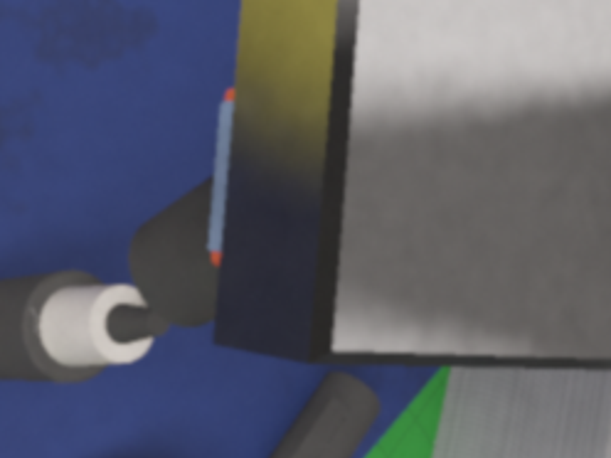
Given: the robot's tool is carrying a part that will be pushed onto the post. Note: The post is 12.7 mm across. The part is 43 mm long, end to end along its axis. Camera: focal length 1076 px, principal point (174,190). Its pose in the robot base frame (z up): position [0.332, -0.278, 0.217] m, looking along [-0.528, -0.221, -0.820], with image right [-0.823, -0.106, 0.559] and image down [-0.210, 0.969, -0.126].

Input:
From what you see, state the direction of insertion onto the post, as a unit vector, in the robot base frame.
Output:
[0.00, 0.00, -1.00]
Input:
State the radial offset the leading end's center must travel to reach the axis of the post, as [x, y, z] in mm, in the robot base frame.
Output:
[-0.9, 6.9, 0.0]
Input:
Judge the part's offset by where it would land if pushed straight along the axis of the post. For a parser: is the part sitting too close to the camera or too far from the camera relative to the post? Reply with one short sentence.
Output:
It is too far from the camera.
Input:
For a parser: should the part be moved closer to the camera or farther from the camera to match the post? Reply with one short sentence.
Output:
It should be moved closer to the camera.
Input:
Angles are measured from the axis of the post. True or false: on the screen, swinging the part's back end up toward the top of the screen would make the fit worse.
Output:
True
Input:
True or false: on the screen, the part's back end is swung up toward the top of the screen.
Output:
True
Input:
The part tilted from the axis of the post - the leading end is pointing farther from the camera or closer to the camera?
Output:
Closer
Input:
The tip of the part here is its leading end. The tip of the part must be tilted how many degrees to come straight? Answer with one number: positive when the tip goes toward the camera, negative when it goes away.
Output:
-4°
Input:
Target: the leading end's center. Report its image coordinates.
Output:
(177,271)
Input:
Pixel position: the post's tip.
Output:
(158,322)
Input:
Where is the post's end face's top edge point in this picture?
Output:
(157,308)
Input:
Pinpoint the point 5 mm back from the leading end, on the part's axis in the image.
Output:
(198,258)
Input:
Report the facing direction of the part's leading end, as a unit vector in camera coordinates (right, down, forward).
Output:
[-0.56, 0.40, 0.72]
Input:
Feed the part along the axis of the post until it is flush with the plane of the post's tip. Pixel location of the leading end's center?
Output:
(158,273)
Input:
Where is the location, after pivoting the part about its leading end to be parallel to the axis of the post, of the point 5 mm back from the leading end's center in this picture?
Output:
(198,269)
